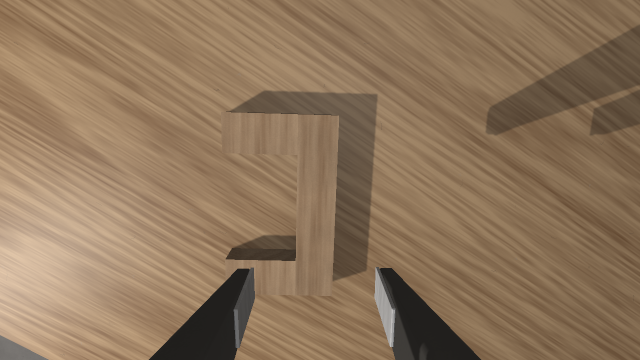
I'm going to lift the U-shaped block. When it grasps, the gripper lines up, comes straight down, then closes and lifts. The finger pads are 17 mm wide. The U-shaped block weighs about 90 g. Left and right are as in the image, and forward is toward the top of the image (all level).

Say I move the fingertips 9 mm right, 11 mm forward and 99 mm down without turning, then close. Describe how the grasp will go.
It's held firmly, and lifts cleanly.
